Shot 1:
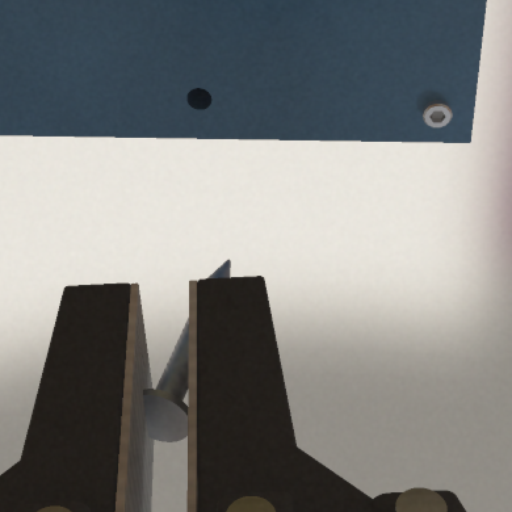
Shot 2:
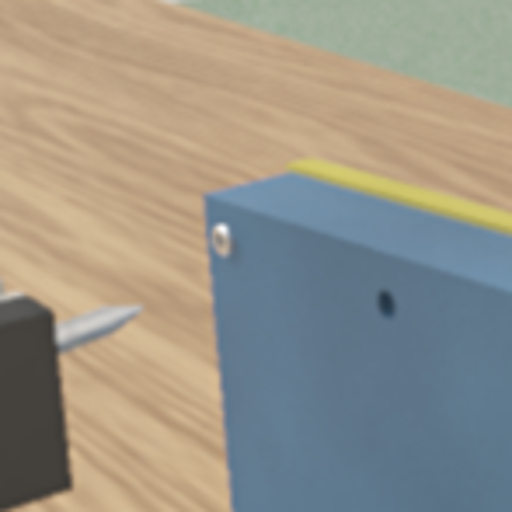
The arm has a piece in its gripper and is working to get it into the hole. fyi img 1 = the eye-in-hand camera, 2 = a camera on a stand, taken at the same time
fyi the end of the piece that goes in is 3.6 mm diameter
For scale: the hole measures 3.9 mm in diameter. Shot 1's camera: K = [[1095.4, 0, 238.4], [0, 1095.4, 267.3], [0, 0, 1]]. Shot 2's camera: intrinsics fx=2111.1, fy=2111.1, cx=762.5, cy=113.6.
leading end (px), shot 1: [228, 260]
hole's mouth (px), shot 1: [199, 99]
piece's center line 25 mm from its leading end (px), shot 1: [170, 392]
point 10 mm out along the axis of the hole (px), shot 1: [191, 135]
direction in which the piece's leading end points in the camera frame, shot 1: [0.27, -0.63, 0.73]
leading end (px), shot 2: [142, 307]
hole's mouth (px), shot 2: [386, 304]
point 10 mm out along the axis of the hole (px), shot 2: [323, 325]
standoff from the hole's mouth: 30.7 mm
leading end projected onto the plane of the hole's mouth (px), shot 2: [349, 247]
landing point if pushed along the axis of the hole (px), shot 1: [248, 134]

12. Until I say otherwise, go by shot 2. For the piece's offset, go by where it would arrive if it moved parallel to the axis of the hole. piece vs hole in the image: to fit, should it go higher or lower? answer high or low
low

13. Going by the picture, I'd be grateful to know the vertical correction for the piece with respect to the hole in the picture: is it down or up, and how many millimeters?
Down, 8.6 mm

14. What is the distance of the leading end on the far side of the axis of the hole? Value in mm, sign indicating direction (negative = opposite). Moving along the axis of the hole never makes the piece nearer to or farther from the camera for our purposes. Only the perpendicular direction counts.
4.4

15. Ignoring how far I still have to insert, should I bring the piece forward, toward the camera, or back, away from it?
I should bring it forward.

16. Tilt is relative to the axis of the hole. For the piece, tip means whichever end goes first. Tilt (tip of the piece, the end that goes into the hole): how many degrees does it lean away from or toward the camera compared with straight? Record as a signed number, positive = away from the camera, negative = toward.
10°

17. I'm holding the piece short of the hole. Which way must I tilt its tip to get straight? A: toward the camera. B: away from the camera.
A

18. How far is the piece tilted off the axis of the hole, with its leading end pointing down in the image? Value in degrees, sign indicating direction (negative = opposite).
-4

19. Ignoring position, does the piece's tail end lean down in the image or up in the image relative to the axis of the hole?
down

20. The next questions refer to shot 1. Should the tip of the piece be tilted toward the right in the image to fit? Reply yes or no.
no

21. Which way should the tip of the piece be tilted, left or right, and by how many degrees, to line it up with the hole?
Left, 10 degrees

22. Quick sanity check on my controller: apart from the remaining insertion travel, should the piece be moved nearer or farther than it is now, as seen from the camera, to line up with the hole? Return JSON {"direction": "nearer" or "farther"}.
{"direction": "nearer"}
